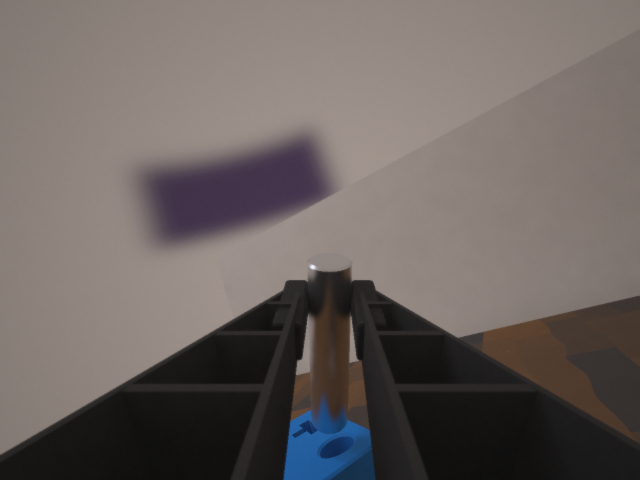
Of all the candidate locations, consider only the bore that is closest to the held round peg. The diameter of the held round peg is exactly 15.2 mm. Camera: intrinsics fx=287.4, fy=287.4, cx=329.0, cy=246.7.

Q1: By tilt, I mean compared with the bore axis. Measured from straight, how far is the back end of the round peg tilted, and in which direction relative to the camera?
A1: 33°, toward the camera
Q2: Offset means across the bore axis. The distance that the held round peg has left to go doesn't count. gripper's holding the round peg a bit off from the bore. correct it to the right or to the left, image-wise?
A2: to the left
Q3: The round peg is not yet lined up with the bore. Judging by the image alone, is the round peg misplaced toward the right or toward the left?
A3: Toward the right
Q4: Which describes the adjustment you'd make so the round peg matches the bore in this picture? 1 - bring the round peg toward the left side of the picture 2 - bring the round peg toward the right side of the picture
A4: 1
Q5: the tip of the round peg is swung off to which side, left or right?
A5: left
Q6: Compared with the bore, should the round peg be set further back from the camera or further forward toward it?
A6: Further back
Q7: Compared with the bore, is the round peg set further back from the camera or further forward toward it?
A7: Further forward
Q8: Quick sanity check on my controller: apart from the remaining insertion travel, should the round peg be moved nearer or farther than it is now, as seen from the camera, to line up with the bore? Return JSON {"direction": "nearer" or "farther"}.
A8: {"direction": "farther"}
